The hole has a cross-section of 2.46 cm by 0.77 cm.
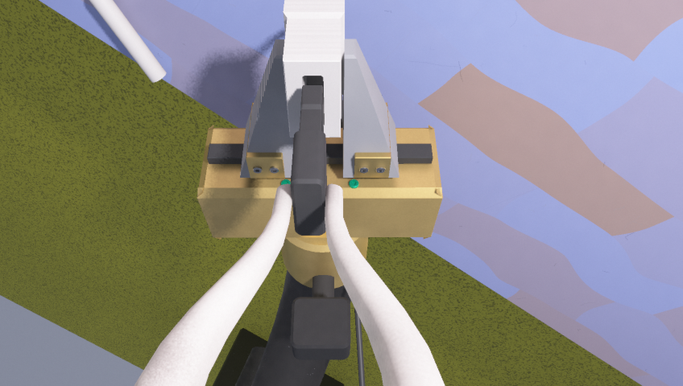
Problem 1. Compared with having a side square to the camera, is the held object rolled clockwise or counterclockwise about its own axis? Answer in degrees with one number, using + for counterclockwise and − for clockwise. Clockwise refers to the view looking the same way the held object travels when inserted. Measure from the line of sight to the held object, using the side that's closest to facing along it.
4
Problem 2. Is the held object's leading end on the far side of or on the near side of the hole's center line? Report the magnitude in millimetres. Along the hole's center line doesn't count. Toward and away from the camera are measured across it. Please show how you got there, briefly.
Tip at (313, 108), hole at (313, 102)
Gap along the axis ≈ 3.7 mm
Pushed straight in, it lands at (313, 102)
Its miss has a component of 0.0 px to the near side
Scale that way ≈ 2.06 px/mm
Offset = 0.0 / 2.06 = 0.0 mm
Answer: 0.0 mm
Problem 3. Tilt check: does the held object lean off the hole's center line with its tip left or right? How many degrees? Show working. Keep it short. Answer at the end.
Tip at (313, 108)
30 mm back along its center line: (310, 168)
If it were straight, that would be at (310, 168)
The difference has a component of 0.1 px left
At about 3.01 px/mm, that's 0.1 / 3.01 = 0.0 mm
Its rear end leans asin(0.0 / 30) = 0° that way
Answer: 0°
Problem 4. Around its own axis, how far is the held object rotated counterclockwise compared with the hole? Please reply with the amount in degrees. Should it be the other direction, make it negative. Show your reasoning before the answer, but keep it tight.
Across its tip, its midline runs from (303, 108) to (323, 108)
Matched to the hole, that would run from (303, 108) to (323, 108)
So it's rolled about 0°
Answer: 0
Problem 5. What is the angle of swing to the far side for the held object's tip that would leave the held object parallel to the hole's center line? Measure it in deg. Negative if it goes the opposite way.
0
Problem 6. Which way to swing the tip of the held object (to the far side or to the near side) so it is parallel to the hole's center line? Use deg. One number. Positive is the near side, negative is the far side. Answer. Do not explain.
0
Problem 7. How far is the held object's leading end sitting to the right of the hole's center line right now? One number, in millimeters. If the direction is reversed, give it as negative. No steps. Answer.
0.0
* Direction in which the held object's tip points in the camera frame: [0.00, -0.76, 0.65]
